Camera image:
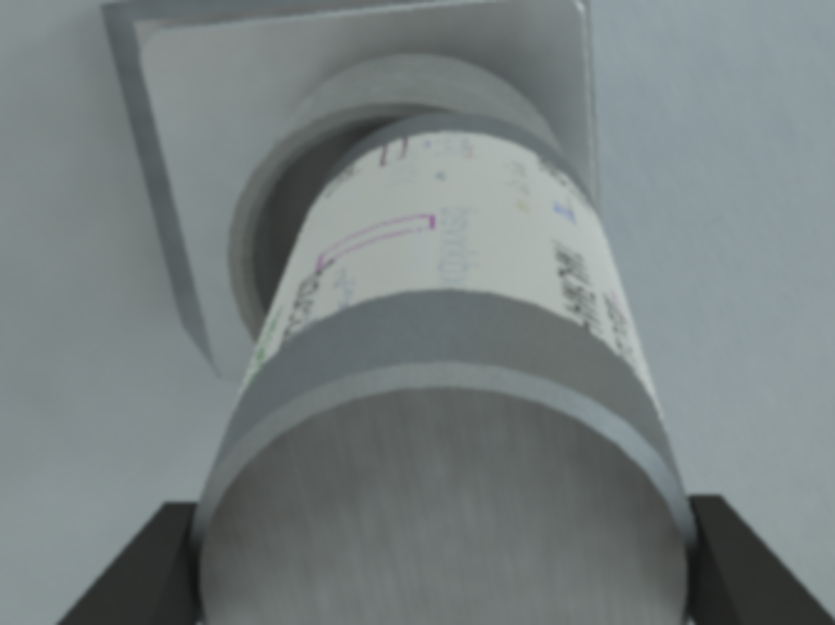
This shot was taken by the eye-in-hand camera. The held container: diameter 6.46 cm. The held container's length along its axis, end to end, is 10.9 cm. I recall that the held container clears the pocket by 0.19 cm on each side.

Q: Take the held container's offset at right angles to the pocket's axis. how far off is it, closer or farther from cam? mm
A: closer, 8.3 mm

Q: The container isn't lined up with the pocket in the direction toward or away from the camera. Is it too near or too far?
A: Too near

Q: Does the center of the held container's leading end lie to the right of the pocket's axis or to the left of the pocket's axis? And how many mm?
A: 10.1 mm right

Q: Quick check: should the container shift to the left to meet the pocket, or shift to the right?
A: It should shift to the left.
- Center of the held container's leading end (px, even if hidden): [453, 256]
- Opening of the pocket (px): [403, 275]
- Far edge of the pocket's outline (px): [379, 404]
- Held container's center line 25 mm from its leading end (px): [452, 305]
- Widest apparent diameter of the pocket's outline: 307 px
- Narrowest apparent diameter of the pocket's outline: 278 px
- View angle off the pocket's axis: 25°
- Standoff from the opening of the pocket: 3.2 mm
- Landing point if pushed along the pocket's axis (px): [454, 250]
